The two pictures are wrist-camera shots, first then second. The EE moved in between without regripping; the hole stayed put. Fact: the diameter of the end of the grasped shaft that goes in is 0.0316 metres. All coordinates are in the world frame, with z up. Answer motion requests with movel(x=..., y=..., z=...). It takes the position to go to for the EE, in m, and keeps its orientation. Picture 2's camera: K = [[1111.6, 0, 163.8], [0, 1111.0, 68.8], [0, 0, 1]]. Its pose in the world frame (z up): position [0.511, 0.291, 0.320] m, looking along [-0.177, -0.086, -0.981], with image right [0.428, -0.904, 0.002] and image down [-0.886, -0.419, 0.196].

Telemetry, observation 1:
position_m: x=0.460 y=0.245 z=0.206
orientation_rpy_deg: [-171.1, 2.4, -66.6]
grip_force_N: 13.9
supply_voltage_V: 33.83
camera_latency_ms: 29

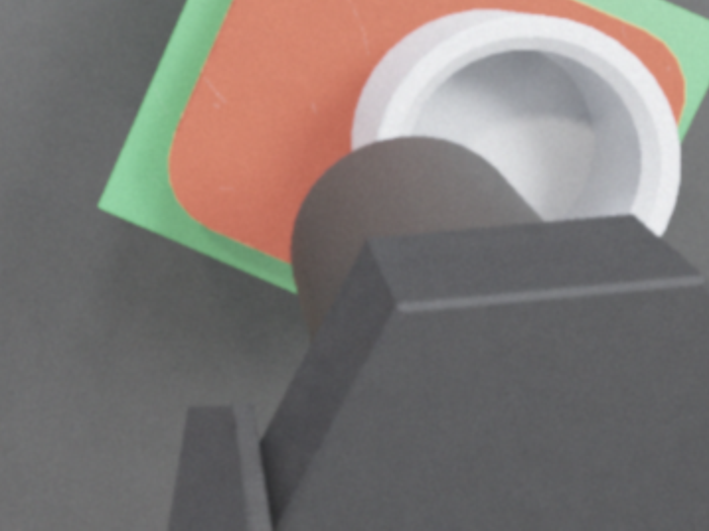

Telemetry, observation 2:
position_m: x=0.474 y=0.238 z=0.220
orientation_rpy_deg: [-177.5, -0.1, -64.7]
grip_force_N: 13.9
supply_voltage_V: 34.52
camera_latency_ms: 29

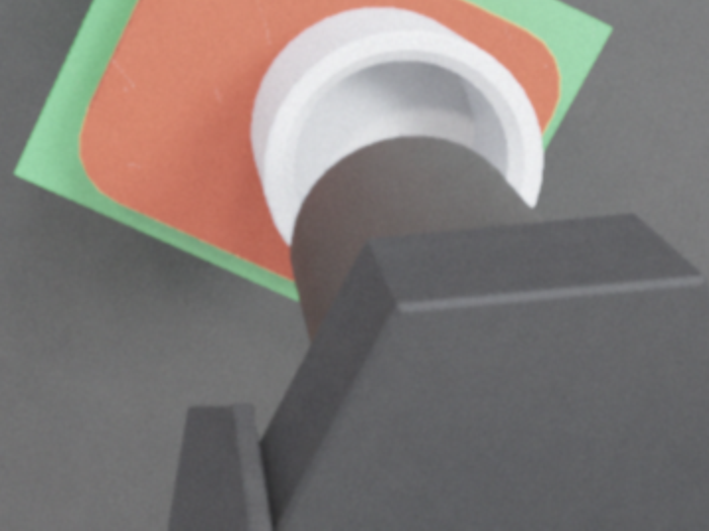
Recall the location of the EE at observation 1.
x=0.460 y=0.245 z=0.206
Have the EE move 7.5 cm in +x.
movel(x=0.549, y=0.238, z=0.220)
